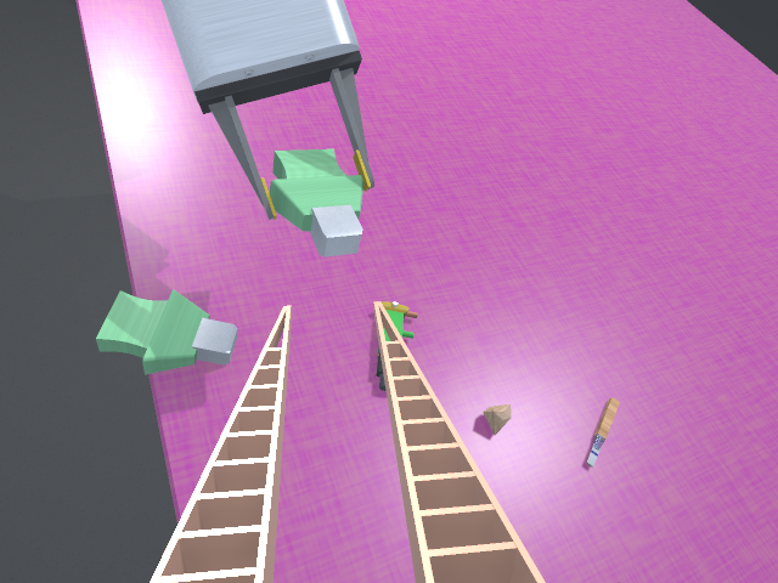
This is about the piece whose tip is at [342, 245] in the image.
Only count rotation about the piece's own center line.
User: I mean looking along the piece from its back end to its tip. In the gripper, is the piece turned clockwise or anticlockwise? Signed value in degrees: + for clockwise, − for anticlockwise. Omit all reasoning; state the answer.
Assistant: -16

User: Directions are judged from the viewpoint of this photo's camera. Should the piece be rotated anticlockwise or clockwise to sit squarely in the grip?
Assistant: anticlockwise

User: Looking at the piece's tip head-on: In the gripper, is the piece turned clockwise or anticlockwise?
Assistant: clockwise

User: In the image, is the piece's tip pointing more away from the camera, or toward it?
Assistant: toward

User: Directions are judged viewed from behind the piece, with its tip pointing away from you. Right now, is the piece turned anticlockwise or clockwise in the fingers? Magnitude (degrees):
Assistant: 16 degrees anticlockwise
